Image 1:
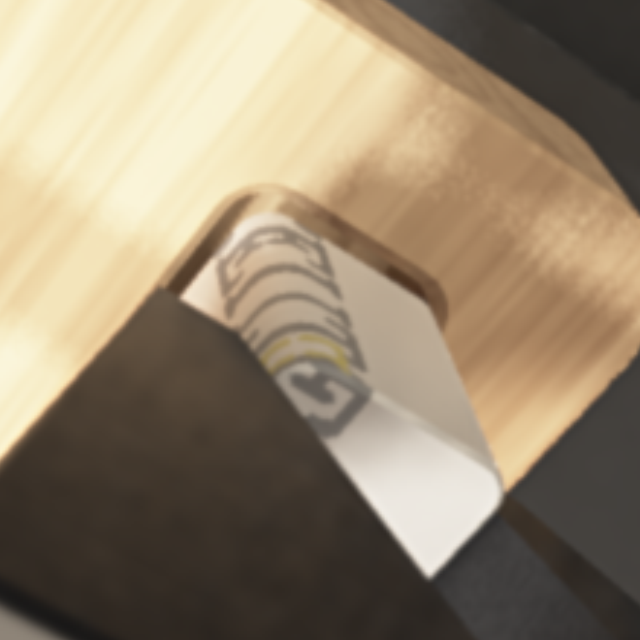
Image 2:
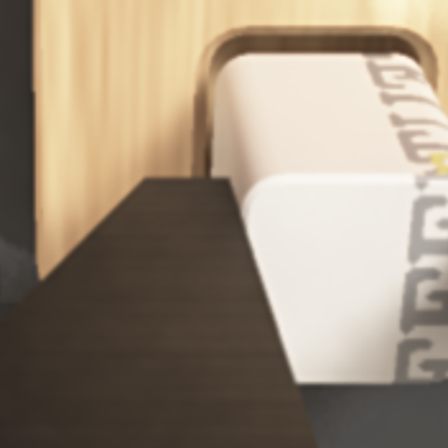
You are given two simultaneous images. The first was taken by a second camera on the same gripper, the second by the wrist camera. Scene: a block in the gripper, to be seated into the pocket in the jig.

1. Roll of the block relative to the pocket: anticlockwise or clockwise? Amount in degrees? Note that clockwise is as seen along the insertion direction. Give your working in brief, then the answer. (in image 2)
Across its leading end, its midline runs from [217, 146] to [411, 146]
Matched to the pocket, that would run from [217, 146] to [411, 146]
So it's rolled about 0°
So: 0°
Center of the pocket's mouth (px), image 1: [277, 335]
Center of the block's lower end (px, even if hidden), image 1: [282, 344]
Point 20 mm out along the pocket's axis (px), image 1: [314, 475]
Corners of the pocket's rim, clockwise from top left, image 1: [253, 183], [448, 306], [300, 475], [110, 365]
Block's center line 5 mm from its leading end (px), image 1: [290, 376]
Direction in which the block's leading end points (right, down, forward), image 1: [0.02, -0.46, 0.89]
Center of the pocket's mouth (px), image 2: [312, 136]
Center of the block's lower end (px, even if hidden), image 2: [314, 146]
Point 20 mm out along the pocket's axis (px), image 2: [348, 248]
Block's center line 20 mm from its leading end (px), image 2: [352, 261]
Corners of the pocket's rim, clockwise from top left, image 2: [211, 40], [427, 40], [407, 228], [203, 228]
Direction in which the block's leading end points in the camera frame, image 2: [0.00, -0.41, 0.91]
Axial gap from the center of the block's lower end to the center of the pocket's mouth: 1.6 mm
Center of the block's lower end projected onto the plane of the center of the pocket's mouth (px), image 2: [312, 138]
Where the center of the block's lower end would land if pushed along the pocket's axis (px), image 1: [279, 334]
